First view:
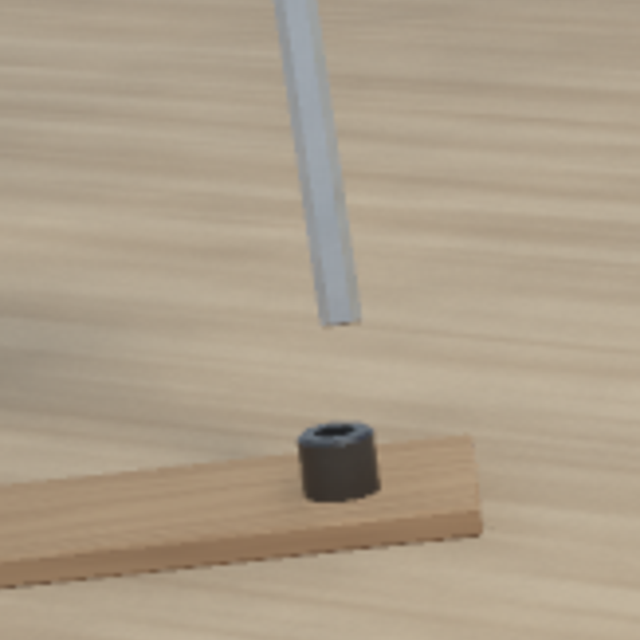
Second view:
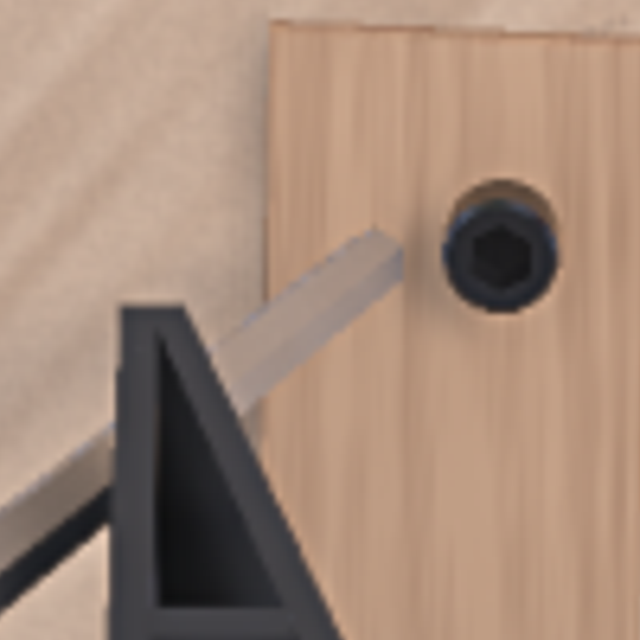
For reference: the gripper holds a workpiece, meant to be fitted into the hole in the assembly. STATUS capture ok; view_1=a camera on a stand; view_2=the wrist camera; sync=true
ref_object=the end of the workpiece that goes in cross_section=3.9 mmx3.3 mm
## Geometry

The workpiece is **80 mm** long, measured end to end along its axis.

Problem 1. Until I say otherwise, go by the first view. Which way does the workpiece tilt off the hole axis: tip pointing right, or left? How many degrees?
right, 1°
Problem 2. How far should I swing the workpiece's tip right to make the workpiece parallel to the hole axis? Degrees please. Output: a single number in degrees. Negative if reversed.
-1
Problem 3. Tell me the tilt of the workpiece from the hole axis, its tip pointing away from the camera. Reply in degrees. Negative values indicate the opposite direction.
-15
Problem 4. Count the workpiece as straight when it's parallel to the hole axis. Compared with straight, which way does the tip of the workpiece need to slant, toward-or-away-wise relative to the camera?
Away from the camera
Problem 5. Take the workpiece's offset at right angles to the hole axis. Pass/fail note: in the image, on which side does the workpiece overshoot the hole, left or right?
Right
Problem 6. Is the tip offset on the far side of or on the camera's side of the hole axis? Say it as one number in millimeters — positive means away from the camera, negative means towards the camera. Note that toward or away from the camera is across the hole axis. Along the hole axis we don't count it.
6.8
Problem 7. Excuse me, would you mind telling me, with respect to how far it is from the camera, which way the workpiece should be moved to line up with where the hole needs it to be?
Nearer the camera
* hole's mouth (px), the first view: (334, 431)
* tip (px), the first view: (341, 325)
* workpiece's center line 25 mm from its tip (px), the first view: (302, 48)
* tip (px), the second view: (376, 258)
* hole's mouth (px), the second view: (500, 258)
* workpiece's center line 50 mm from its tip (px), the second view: (17, 546)
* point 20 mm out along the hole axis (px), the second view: (490, 351)
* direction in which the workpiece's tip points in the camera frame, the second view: [0.37, -0.12, 0.92]
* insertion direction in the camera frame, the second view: [0.11, -0.11, 0.99]
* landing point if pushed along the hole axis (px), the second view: (384, 226)
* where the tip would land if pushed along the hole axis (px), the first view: (352, 408)
